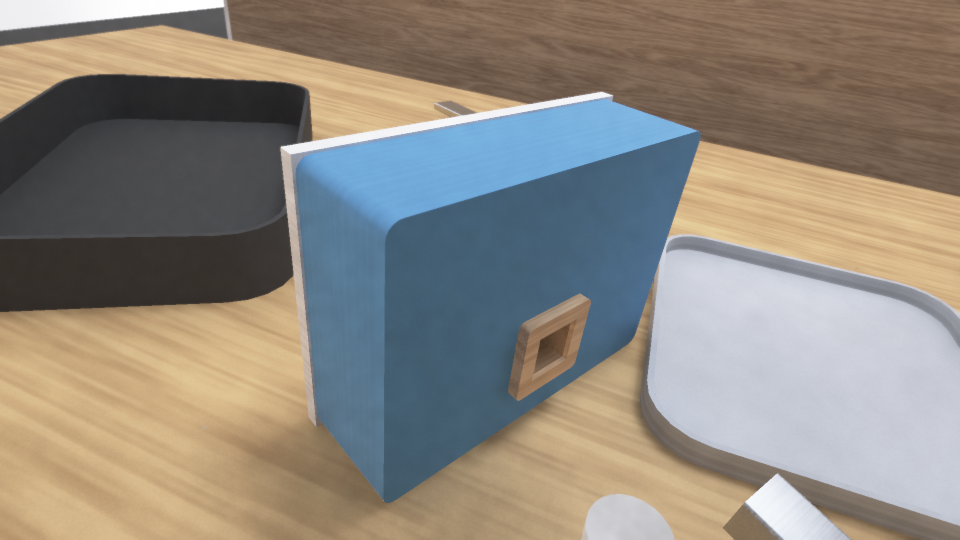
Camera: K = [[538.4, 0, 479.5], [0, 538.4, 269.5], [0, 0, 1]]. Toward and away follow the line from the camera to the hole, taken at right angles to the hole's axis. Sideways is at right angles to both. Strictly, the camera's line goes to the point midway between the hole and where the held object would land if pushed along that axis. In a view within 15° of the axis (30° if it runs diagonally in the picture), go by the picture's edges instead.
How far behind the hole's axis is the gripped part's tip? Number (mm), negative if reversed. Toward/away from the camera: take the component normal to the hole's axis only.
1.4
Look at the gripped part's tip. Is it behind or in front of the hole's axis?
Behind
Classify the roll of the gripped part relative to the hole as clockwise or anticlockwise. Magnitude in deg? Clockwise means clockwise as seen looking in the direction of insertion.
8° anticlockwise
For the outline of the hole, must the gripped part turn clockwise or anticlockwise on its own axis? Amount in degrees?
8° clockwise
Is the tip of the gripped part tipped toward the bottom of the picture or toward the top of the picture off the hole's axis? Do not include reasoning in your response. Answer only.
Up
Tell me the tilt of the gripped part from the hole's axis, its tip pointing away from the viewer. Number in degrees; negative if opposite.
0
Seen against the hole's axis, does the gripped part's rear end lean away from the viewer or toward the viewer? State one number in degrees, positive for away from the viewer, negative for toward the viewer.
0
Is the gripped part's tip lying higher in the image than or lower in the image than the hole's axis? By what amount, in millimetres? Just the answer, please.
1.3 mm lower
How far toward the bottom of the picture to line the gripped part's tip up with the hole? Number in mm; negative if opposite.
-1.3
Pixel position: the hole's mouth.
[554, 350]
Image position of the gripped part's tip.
[750, 500]
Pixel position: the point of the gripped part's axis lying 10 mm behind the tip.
[784, 534]
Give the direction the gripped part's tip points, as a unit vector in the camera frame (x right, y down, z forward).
[-0.56, -0.58, 0.59]
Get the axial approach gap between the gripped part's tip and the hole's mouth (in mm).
68.1
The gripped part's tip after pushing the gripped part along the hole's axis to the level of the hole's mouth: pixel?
[553, 354]
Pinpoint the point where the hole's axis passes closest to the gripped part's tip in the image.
[752, 496]
